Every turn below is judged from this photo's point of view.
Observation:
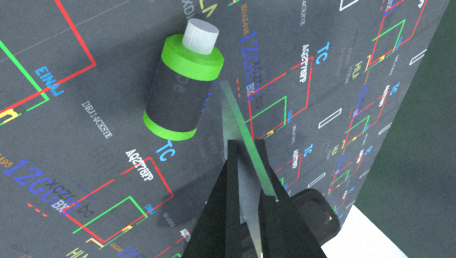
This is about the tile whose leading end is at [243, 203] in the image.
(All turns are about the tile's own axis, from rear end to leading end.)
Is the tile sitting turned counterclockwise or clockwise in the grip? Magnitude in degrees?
Counterclockwise, 15.1°
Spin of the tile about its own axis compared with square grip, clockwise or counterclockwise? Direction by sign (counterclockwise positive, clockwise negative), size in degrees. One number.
15.1
